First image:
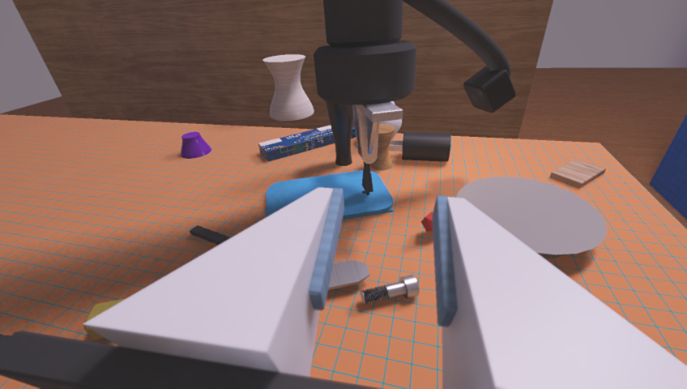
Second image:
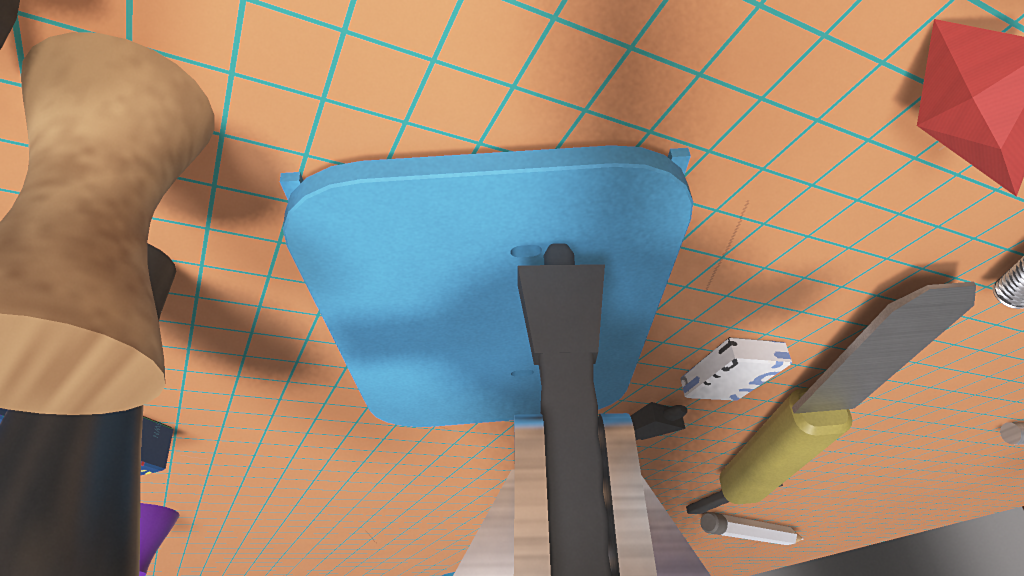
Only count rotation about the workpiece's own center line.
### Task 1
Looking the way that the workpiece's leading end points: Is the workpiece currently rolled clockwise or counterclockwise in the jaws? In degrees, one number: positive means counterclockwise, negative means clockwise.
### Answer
0
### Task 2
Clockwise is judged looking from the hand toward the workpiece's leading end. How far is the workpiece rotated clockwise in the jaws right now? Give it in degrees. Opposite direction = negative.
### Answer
0
